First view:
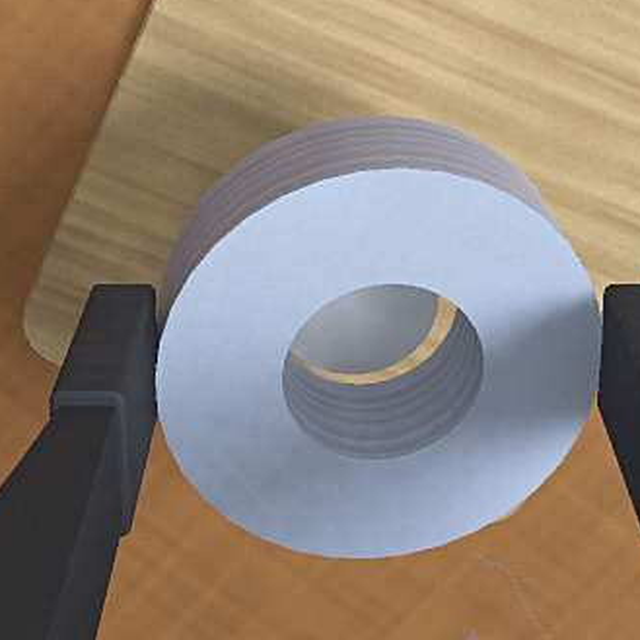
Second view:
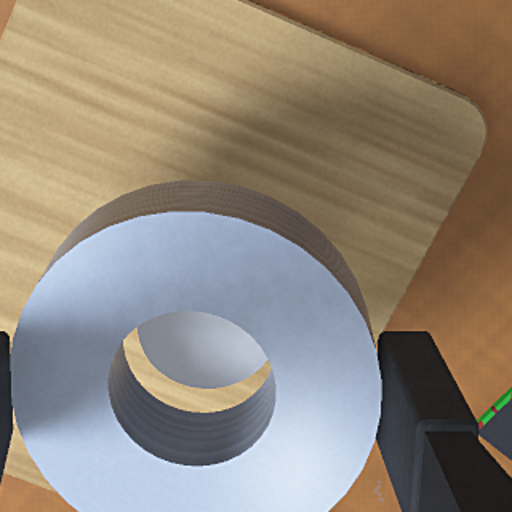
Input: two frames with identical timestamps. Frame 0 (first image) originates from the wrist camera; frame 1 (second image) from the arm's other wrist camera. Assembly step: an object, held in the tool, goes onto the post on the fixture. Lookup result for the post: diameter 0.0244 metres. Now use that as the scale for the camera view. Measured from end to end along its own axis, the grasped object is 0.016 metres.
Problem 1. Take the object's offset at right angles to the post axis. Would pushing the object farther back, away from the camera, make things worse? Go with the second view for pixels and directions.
Yes

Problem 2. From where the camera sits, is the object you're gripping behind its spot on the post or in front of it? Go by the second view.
Behind

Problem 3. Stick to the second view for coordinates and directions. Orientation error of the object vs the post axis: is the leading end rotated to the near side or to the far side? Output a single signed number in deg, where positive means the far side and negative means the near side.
+3.6

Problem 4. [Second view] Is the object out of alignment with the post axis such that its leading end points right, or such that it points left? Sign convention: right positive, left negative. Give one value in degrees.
+6.3
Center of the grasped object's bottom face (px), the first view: [366, 304]
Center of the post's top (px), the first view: [352, 297]
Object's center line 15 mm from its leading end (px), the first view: [383, 371]
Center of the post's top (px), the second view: [208, 325]
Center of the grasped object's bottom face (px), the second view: [198, 342]
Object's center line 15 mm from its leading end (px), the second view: [191, 387]
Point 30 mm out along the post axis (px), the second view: [219, 430]
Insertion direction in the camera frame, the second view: [0.00, -0.24, 0.97]
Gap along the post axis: 4 mm
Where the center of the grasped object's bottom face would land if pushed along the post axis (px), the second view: [197, 331]
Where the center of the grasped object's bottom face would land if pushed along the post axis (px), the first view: [365, 290]

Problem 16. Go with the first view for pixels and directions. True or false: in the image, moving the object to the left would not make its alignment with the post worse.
True

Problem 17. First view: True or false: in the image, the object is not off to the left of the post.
True
